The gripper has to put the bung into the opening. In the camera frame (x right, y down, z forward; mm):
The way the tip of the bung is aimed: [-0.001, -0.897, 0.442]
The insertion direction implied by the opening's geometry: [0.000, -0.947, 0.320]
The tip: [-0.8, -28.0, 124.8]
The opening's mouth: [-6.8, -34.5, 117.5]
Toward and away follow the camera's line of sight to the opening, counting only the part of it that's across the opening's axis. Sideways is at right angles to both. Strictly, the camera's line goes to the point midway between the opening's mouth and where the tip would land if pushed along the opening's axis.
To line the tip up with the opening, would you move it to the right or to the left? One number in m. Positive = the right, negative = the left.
-0.0063
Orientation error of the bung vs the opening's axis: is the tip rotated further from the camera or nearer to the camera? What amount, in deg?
8° further
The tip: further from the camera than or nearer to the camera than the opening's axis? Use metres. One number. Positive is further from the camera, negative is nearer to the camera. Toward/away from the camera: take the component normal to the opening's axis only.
0.0087
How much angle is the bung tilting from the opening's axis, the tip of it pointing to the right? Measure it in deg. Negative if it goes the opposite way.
0
